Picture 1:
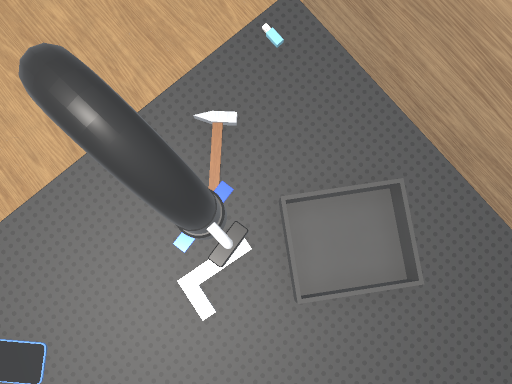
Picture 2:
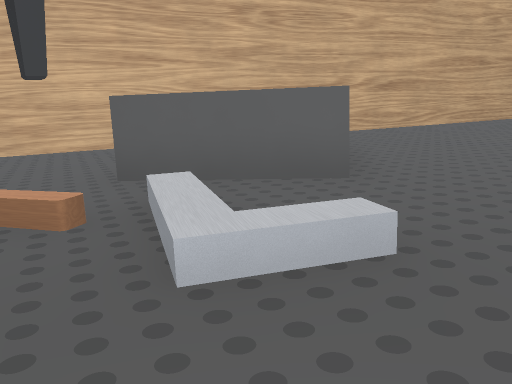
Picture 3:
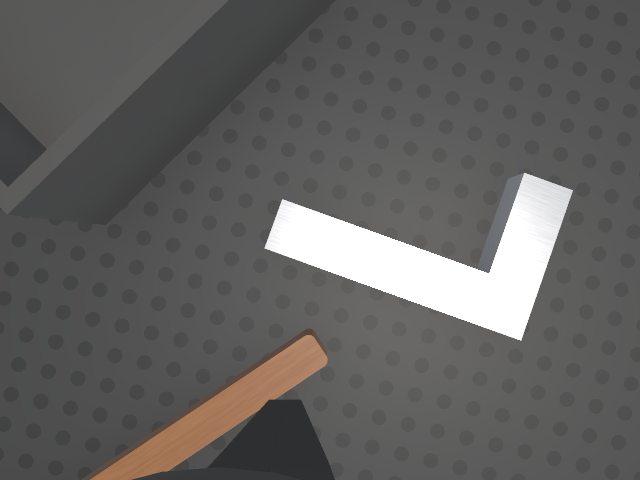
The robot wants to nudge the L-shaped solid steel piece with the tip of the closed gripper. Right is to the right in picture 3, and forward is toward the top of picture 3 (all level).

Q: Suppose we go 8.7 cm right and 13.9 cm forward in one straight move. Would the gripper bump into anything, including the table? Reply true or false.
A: false
